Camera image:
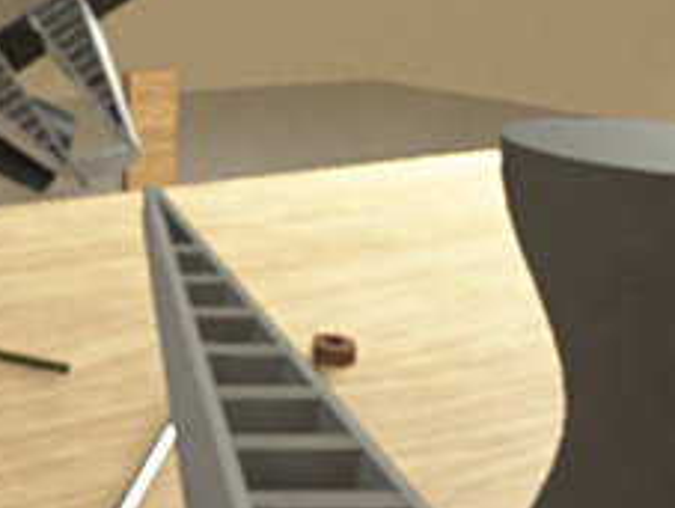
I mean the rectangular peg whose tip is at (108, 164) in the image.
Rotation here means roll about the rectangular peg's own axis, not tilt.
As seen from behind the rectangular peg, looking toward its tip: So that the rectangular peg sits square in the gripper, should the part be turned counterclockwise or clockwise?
clockwise
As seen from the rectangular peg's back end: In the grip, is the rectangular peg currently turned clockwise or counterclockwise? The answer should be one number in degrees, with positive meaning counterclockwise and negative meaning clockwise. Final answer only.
+15
